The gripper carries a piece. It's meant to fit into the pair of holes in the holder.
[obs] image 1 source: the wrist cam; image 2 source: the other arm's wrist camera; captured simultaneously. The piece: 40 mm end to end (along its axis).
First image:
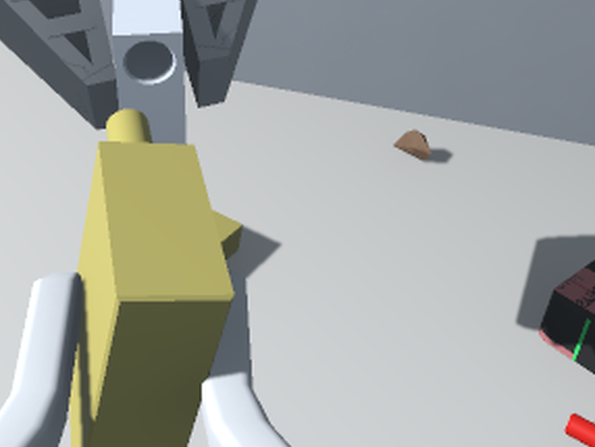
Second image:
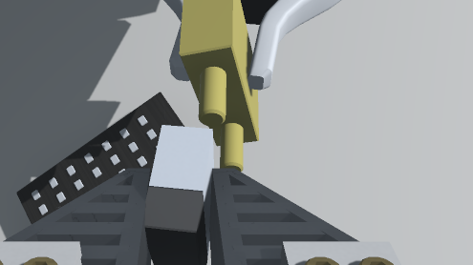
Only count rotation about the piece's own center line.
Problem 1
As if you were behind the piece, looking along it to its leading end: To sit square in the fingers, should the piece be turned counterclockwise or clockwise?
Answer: counterclockwise
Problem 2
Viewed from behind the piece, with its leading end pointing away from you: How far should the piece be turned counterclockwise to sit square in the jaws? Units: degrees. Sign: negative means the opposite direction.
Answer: 12
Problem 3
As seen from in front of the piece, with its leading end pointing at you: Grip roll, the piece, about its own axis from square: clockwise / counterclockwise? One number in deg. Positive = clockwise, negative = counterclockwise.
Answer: -12
